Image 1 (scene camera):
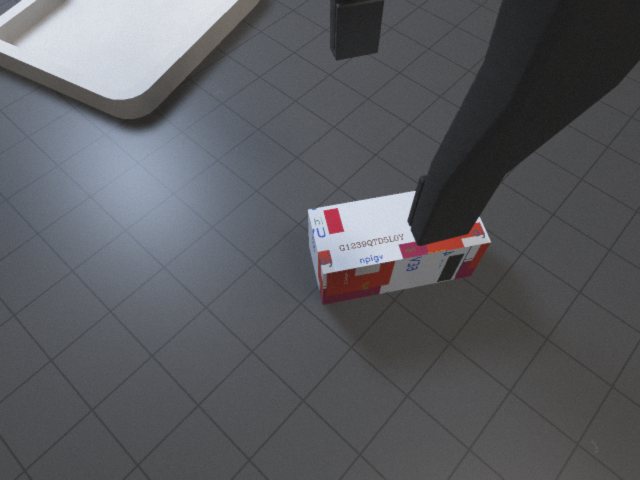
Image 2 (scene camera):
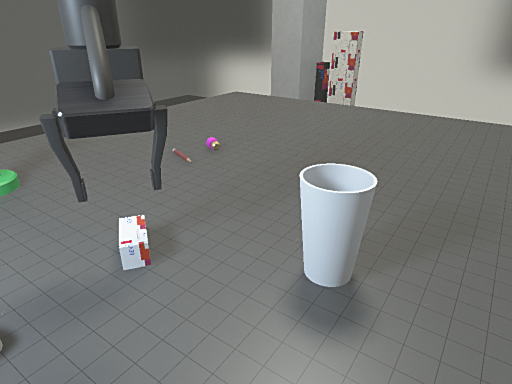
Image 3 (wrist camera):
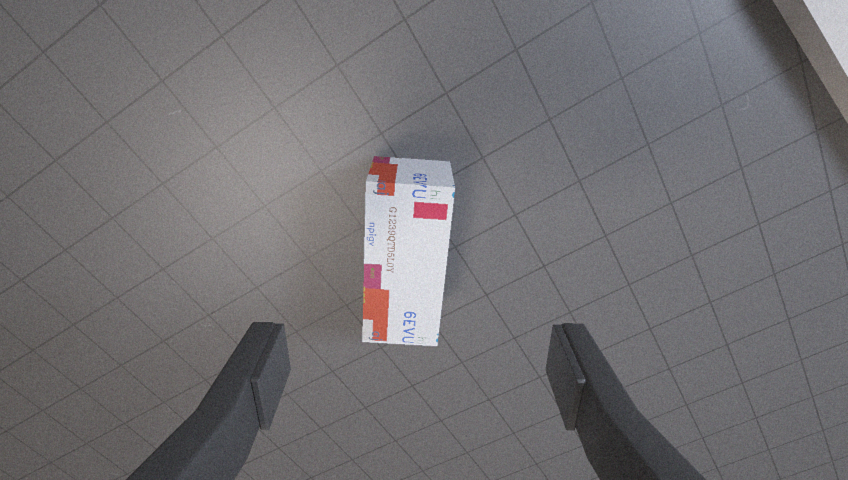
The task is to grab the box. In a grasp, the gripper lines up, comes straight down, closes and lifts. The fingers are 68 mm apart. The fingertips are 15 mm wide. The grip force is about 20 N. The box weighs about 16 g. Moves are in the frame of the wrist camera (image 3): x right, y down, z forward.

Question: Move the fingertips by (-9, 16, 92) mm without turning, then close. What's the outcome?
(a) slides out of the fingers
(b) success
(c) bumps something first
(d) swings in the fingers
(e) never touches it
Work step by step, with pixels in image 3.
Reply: Open fingertips: (327, 334) and (476, 335)
Their height above the table: 8 mm
Way in: clear.
Between the pads: nothing. They close 4 mm to the side of it.
Answer: e
